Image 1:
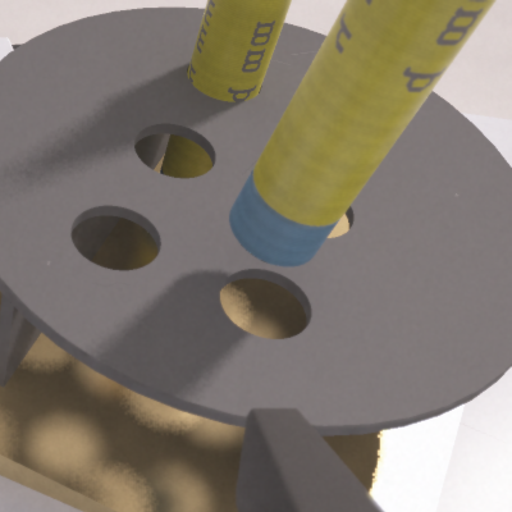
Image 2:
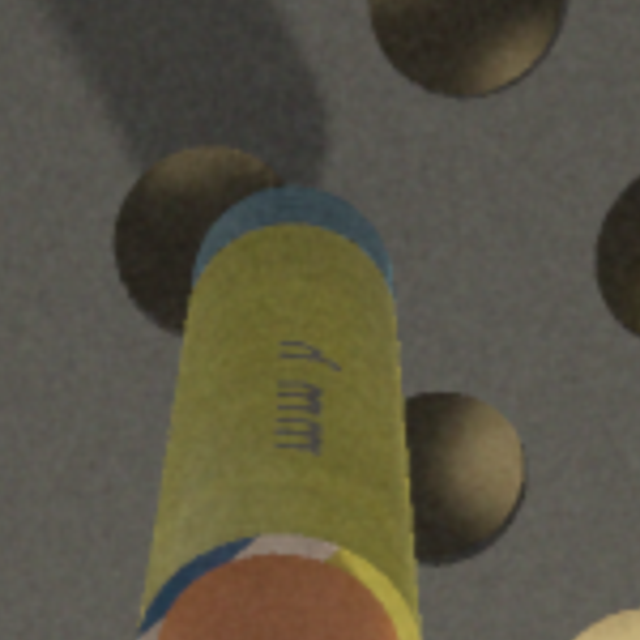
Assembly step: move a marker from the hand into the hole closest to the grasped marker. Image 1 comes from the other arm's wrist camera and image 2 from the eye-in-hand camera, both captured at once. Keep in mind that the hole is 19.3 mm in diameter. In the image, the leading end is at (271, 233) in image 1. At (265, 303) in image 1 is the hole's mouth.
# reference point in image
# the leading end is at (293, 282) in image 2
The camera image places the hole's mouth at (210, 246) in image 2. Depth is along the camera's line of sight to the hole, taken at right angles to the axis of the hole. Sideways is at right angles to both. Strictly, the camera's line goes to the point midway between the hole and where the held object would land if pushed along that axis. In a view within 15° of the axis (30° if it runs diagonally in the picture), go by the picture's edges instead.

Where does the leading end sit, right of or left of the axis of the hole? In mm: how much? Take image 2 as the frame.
right, 7.4 mm

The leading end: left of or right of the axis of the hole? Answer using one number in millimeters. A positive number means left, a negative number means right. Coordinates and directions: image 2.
-7.4
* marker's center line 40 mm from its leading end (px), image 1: (384, 54)
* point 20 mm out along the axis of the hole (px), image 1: (301, 228)
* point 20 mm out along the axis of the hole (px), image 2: (218, 298)

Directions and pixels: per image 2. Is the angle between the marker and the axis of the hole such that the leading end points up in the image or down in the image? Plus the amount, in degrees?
up, 5.0°

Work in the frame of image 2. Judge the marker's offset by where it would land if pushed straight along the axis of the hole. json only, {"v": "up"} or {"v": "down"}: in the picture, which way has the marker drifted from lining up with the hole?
{"v": "down"}
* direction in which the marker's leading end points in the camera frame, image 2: [0.02, -0.54, 0.84]
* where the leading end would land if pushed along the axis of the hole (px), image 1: (252, 276)
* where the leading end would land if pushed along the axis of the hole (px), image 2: (284, 251)
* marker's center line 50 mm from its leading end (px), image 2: (284, 506)

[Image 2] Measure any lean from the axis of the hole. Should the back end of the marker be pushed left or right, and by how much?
Right, 4.8°

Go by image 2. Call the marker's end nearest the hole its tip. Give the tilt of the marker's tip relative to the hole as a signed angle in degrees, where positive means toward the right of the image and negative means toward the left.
+4.8°
